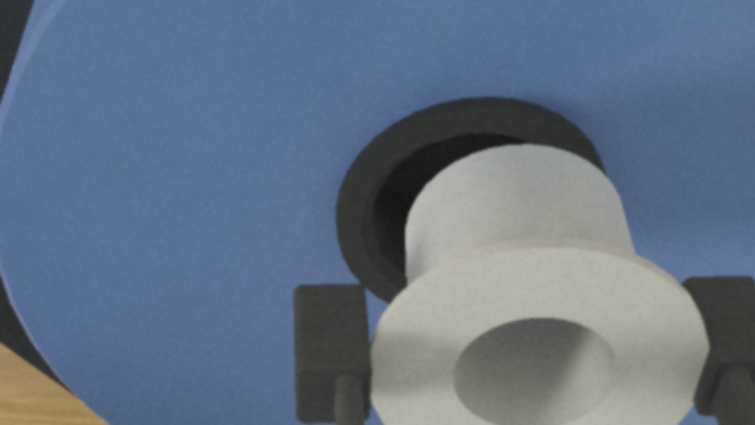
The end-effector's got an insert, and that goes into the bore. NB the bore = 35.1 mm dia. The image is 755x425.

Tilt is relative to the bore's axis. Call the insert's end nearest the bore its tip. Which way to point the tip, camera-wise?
Toward the camera.
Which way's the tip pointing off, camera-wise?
Away from the camera.
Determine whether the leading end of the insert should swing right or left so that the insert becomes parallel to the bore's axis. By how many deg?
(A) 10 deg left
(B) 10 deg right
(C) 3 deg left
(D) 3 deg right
C
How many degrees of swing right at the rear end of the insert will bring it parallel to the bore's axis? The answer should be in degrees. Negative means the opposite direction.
3
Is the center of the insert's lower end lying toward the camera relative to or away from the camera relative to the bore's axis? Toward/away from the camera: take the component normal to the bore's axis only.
toward
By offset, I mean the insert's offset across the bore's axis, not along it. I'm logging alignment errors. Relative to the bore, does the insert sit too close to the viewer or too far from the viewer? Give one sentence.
It sits too close to the viewer.
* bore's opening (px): (472, 222)
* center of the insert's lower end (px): (513, 233)
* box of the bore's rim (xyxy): [372, 140, 573, 295]
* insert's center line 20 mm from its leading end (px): (526, 319)
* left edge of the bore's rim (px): (375, 244)
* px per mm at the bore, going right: 5.8
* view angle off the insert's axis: 39 deg
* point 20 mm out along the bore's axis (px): (488, 301)
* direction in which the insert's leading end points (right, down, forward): [0.07, -0.66, 0.75]
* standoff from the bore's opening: 13.8 mm
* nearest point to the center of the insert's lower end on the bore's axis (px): (483, 275)
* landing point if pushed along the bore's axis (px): (500, 181)
